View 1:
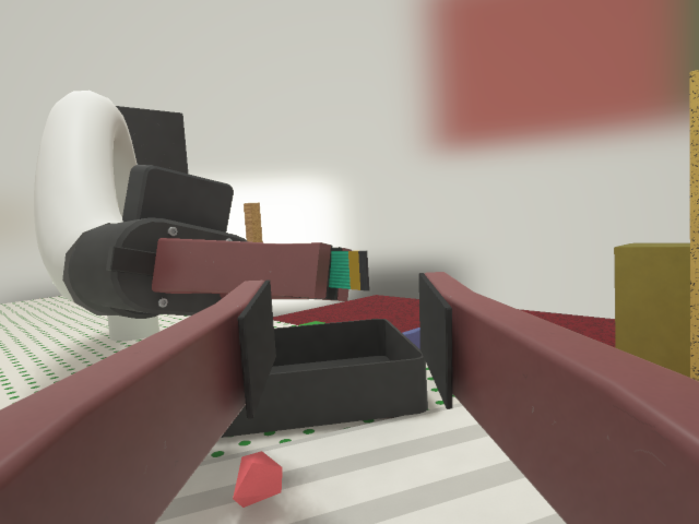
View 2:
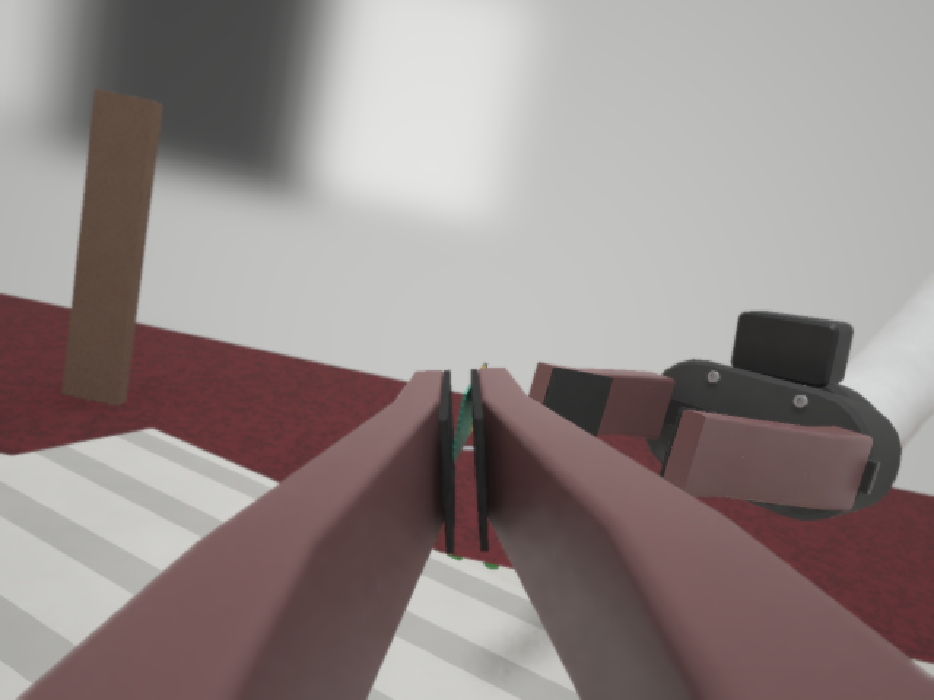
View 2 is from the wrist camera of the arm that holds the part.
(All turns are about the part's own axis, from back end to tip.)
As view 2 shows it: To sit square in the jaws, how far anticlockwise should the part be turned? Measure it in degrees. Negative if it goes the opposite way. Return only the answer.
13
